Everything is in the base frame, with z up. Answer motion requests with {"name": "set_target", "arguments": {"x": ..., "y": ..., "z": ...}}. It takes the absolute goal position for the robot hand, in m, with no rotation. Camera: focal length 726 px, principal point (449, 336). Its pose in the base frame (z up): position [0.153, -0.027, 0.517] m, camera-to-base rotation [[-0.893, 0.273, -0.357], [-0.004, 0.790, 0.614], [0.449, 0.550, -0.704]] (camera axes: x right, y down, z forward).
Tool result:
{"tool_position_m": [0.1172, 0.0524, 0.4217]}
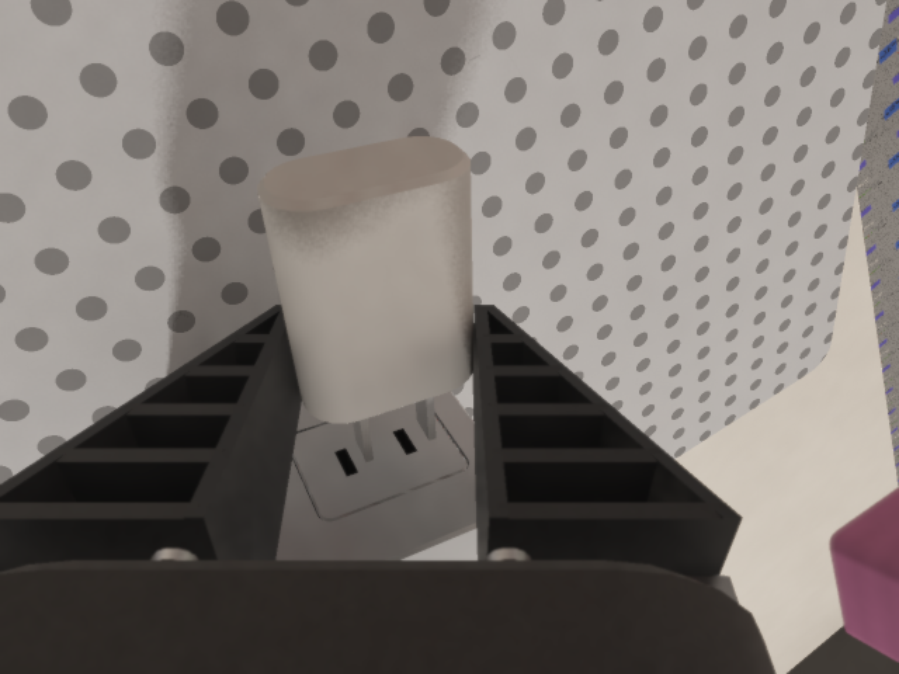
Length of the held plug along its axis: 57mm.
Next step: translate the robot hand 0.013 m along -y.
{"name": "set_target", "arguments": {"x": 0.1172, "y": 0.0394, "z": 0.4217}}

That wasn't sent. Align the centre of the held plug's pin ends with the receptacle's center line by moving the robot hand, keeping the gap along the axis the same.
{"name": "set_target", "arguments": {"x": 0.1198, "y": 0.0524, "z": 0.4169}}
